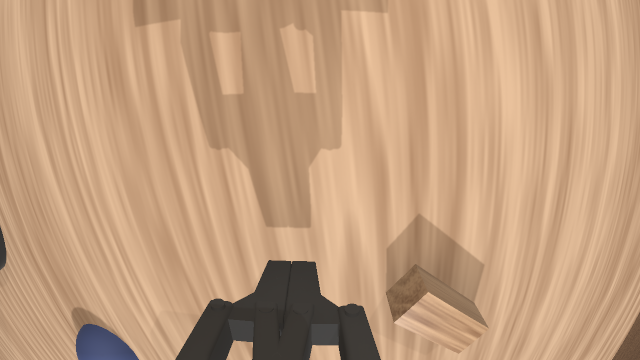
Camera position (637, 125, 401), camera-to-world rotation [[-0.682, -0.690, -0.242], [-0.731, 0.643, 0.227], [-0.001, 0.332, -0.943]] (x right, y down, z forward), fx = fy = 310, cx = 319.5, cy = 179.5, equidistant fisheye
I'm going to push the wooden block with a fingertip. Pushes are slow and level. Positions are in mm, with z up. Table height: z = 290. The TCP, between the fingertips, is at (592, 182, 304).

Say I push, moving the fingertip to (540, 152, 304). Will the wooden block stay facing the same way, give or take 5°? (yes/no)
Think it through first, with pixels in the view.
The push goes from (292, 271) to (427, 301).
In the view, it goes mostly right.
The center of mass is at (439, 312). Projected to the push's height, it's at (441, 317).
The push's line passes above the center of mass.
Pushing right, above the center of mass, turns it clockwise.
Answer: no
